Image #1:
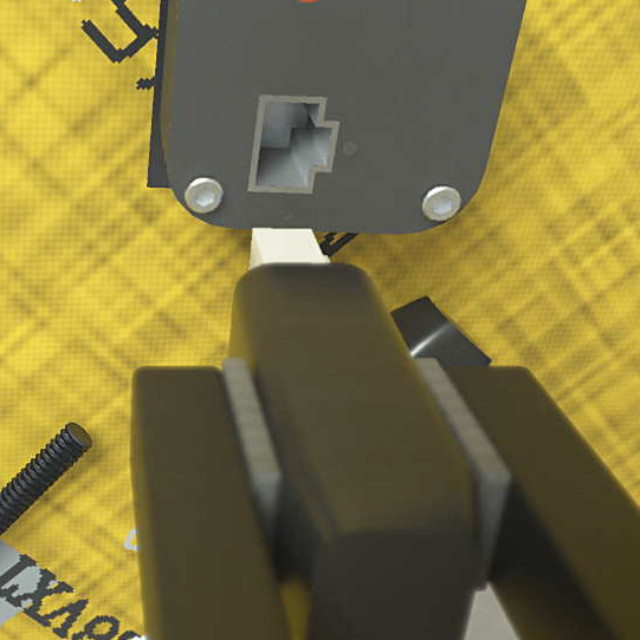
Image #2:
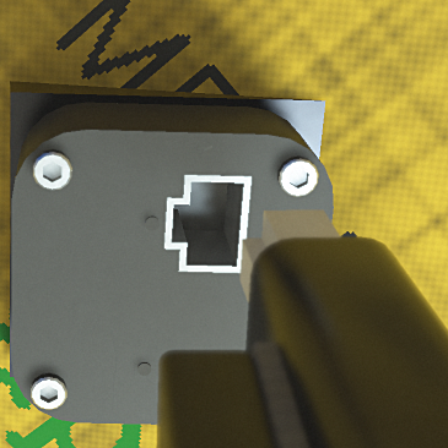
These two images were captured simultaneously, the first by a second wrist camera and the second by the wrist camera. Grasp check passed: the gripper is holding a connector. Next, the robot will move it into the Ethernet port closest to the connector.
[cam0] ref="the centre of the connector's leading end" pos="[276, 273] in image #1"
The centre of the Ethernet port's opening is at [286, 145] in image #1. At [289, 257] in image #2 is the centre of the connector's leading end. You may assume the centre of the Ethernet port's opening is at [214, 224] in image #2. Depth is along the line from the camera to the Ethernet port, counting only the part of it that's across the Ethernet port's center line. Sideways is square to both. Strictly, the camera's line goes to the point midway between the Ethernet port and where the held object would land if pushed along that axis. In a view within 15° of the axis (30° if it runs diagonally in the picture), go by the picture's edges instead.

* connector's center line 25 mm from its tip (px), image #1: [315, 388]
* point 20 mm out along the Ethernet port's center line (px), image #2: [233, 278]
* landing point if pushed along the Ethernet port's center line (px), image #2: [253, 186]
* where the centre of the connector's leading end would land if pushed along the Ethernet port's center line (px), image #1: [246, 181]
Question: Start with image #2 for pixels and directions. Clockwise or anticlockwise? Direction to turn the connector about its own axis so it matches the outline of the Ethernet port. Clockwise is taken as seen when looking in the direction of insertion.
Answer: clockwise
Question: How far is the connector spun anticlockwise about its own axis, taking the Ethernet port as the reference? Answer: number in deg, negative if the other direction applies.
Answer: 2
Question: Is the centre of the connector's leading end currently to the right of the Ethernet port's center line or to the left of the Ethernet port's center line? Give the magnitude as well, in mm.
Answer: 7 mm right
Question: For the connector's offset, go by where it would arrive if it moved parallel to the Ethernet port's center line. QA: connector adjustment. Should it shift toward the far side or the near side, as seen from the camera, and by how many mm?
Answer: Far side, 3 mm
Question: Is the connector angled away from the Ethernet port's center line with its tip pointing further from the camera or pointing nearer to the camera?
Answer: nearer
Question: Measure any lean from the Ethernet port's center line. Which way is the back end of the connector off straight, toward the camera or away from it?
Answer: Away from the camera, by 2°.
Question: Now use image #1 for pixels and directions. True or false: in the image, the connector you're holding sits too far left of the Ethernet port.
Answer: True
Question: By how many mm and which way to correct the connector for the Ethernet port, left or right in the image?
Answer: 7 mm right
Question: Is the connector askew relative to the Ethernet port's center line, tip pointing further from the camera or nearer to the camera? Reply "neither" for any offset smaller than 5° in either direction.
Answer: neither
